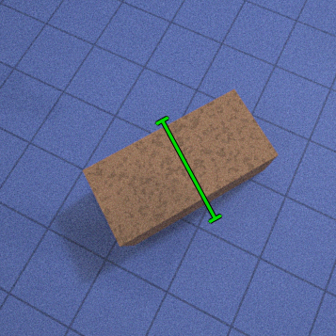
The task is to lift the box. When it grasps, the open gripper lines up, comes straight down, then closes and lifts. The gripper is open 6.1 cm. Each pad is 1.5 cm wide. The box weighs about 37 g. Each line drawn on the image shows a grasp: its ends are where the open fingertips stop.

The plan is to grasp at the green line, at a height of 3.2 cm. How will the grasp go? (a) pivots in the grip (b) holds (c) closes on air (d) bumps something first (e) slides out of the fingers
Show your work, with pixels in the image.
Open fingertips: [162, 120] and [215, 218]
Way in: clear.
The fingers overlap it by 0.5 cm from their tips.
Width at the pads: 4.3 cm
Once gripped, the pads press on it head-on.
Weight: about 37 g
Center of mass: [182, 170], 0.2 cm horizontally from the middle of where it's gripped
The pads can hold that.
Answer: b
